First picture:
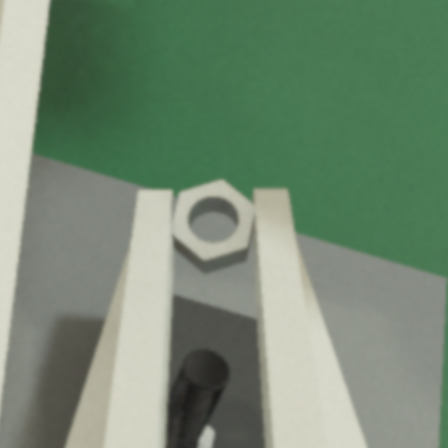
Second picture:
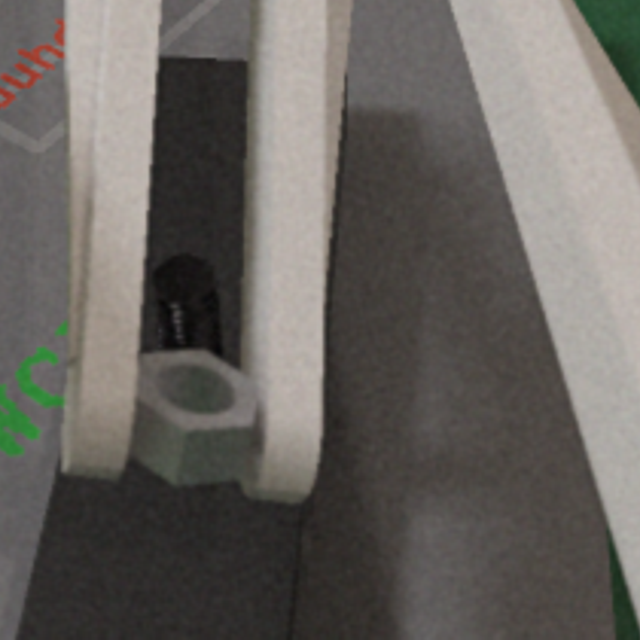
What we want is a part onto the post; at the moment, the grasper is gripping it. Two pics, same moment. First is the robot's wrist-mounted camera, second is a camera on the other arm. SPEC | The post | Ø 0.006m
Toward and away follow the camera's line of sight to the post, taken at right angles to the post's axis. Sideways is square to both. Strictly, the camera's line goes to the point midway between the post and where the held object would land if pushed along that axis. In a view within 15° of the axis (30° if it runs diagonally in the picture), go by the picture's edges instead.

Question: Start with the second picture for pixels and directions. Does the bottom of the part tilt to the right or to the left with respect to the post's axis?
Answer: left
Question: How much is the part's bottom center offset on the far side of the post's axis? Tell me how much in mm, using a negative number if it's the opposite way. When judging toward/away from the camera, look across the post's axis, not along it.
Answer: -18.8
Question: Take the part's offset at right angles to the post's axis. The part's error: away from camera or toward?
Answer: Toward the camera.
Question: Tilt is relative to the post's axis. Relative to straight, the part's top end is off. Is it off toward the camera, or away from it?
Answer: away
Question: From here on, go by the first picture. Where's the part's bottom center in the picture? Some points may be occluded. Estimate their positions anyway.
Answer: (213, 235)
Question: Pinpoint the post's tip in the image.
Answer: (207, 368)
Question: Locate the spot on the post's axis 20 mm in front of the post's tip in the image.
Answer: (253, 267)
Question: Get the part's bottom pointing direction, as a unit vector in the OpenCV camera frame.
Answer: [0.05, 0.44, 0.90]
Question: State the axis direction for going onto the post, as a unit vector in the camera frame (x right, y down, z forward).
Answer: [-0.22, 0.65, 0.73]
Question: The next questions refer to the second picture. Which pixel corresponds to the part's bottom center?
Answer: (184, 444)
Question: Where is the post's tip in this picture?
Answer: (184, 277)
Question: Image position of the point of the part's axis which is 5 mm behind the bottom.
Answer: (195, 389)
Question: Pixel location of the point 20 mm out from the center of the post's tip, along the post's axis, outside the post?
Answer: (167, 107)
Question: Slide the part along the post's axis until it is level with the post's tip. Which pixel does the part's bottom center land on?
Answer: (185, 462)
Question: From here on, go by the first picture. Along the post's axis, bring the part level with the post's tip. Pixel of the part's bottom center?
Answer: (209, 245)
